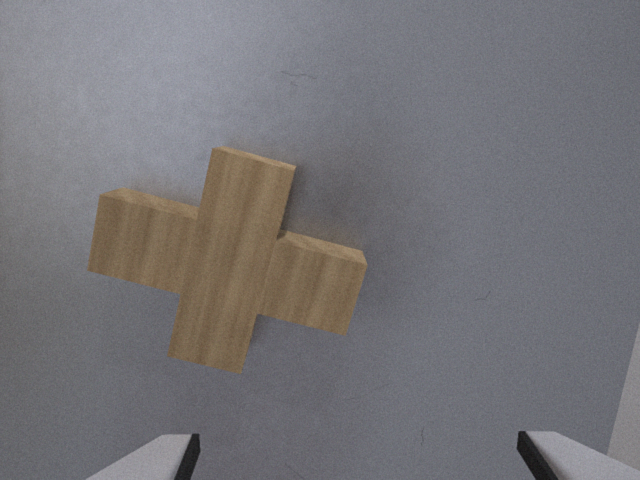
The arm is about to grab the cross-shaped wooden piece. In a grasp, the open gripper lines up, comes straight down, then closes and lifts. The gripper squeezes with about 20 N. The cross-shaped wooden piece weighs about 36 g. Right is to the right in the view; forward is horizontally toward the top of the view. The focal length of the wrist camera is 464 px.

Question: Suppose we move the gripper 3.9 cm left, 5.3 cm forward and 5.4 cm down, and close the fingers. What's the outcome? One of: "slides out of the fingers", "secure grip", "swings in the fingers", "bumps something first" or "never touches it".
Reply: secure grip

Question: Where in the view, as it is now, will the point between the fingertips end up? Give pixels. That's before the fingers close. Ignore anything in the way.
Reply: [226, 189]

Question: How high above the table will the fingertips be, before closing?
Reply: 0.9 cm
